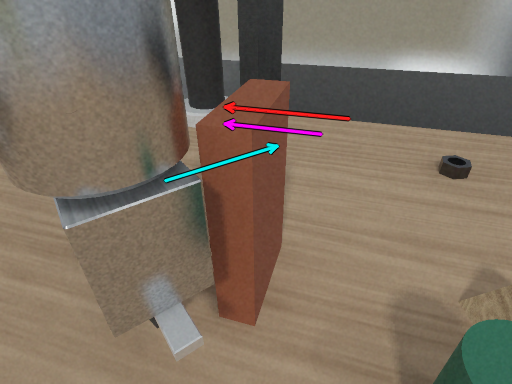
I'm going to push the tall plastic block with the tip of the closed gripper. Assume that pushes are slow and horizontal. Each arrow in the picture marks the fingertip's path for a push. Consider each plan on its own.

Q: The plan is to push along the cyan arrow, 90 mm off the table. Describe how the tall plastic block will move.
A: It starts to tip over.

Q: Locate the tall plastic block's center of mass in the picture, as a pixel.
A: (252, 205)

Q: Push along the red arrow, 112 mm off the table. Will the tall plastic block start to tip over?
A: Yes
